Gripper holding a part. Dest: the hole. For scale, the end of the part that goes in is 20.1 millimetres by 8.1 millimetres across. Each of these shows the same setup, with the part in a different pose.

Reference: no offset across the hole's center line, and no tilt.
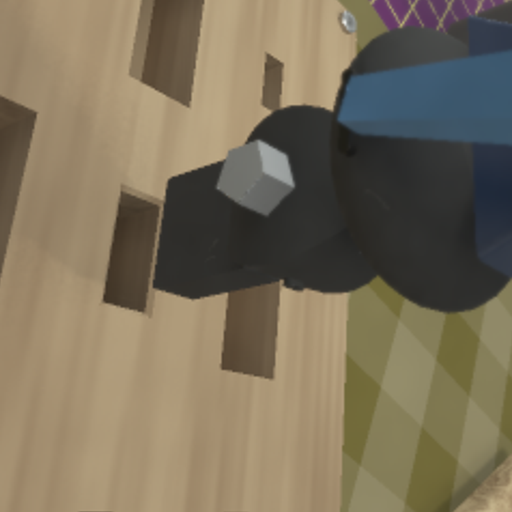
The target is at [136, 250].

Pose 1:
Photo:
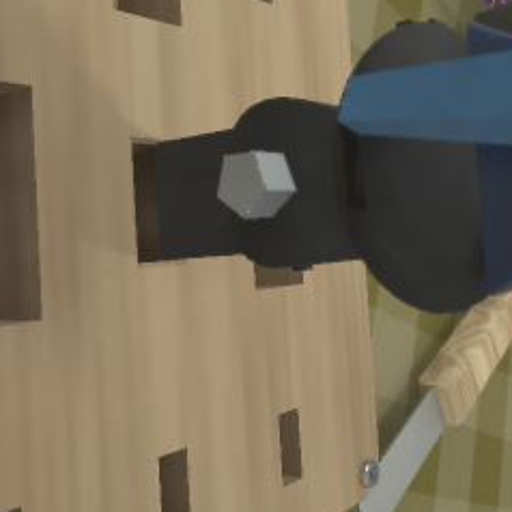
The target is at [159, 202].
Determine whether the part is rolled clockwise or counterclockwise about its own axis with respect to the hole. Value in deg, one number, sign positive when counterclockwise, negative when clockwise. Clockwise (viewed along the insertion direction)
0

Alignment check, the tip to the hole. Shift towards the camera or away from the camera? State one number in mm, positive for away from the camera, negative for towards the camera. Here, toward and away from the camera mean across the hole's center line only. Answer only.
-0.3

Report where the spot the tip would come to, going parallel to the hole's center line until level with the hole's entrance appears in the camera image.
[160, 203]

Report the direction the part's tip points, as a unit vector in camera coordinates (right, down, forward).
[-0.86, 0.09, 0.51]

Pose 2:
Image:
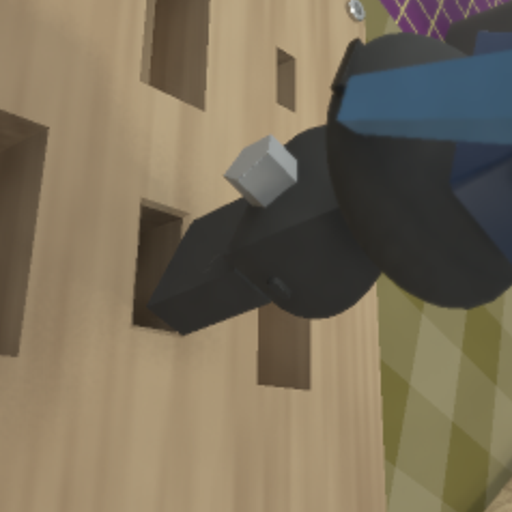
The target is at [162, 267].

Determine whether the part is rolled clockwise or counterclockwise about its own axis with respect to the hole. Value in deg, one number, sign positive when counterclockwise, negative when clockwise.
-28

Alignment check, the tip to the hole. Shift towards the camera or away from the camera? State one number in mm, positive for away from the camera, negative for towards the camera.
-2.8

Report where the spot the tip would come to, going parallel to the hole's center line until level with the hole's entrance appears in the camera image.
[179, 279]

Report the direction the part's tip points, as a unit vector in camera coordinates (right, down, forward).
[-0.81, 0.34, 0.48]

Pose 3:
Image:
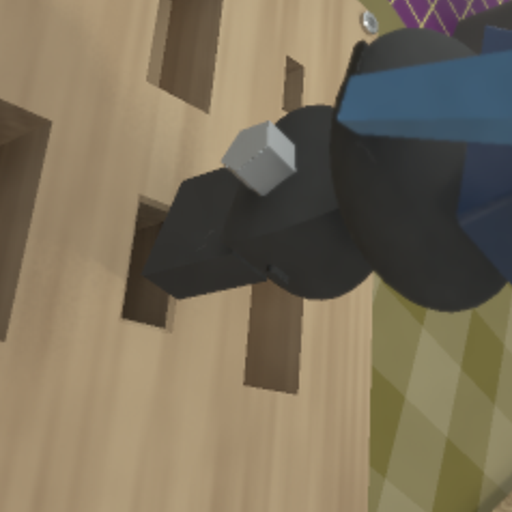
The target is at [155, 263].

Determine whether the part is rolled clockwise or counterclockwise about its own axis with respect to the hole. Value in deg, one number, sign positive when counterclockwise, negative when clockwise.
-17

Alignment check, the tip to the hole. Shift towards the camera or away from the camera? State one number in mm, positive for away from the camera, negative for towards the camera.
-2.4

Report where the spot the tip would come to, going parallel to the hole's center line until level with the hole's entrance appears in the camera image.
[161, 244]

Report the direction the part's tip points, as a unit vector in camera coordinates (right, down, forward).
[-0.84, 0.22, 0.49]

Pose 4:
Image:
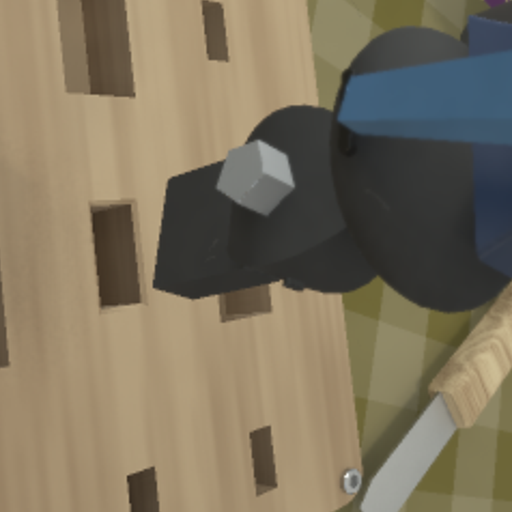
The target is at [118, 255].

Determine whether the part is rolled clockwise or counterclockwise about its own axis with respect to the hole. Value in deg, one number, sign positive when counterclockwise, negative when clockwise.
-20

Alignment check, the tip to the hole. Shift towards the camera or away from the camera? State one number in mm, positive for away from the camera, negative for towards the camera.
+5.8

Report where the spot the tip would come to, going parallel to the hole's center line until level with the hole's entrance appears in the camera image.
[90, 253]

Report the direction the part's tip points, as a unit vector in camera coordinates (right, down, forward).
[-0.84, 0.22, 0.49]

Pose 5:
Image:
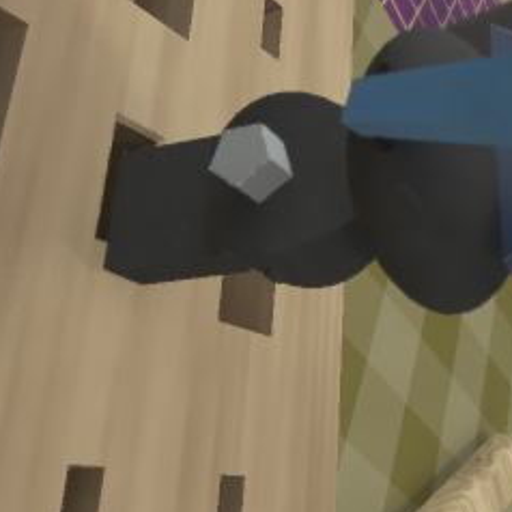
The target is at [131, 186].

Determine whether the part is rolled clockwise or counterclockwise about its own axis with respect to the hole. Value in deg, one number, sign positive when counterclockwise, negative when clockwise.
0

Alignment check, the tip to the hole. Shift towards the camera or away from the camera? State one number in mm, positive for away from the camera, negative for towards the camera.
+3.4

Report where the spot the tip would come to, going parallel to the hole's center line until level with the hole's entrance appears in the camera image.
[125, 220]

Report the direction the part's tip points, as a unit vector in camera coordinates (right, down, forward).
[-0.94, 0.14, 0.30]

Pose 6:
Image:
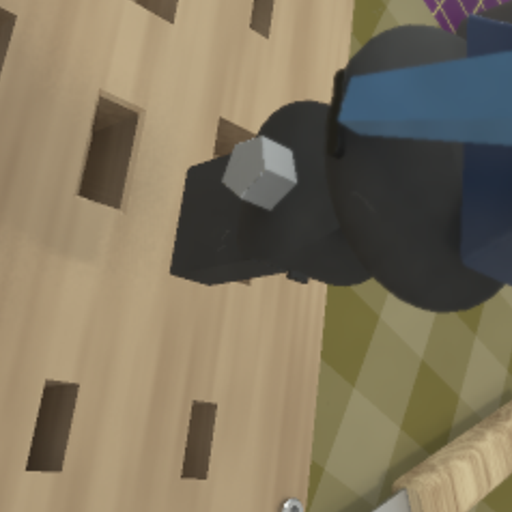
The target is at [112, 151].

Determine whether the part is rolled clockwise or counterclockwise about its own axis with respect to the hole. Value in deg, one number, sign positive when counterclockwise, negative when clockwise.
0

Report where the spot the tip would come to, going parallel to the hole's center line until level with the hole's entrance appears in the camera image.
[133, 242]

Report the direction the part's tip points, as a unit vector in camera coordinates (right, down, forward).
[-0.80, 0.18, 0.57]
